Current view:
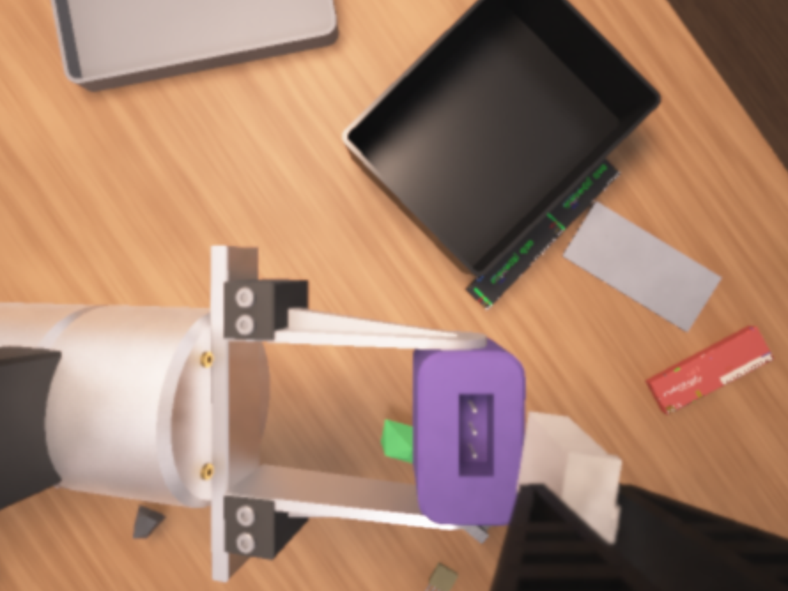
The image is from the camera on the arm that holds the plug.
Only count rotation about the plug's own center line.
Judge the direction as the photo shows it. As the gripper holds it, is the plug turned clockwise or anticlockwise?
Clockwise
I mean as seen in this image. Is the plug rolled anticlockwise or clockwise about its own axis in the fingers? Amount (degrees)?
8 degrees clockwise
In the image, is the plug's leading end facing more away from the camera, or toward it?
Away
